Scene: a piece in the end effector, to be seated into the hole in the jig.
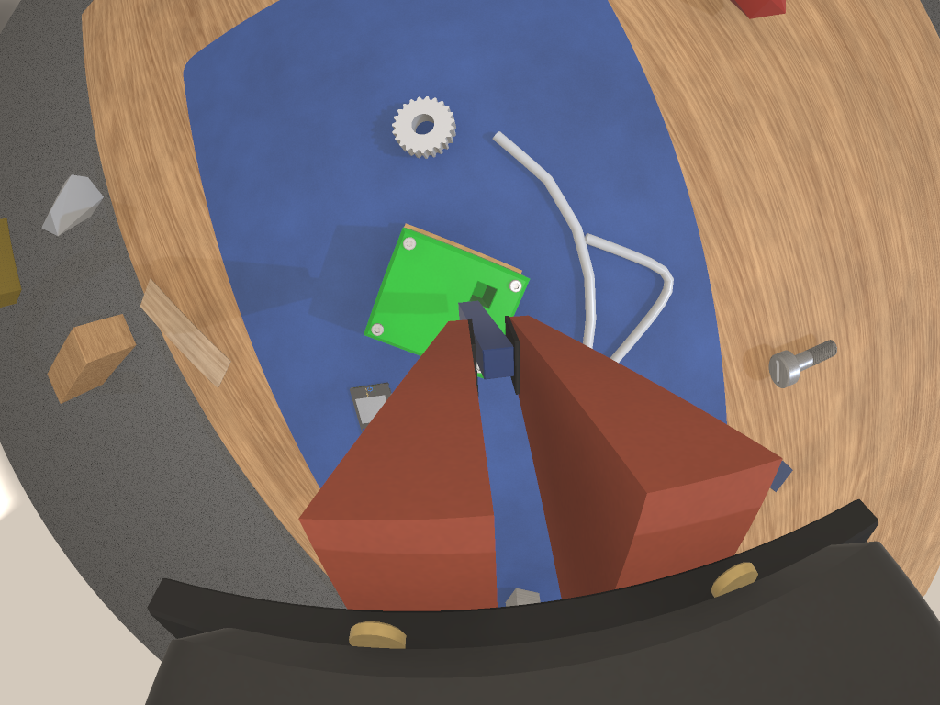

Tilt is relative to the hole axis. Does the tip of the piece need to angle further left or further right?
Further right
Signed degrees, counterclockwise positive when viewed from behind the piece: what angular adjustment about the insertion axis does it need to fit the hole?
-27
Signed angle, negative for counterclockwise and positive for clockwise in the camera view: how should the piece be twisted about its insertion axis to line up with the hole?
27°
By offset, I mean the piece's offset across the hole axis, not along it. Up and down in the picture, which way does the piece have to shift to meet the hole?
Up
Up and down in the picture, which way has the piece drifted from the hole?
Down
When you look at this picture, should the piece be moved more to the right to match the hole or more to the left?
right
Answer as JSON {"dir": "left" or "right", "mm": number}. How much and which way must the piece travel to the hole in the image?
{"dir": "right", "mm": 7.5}
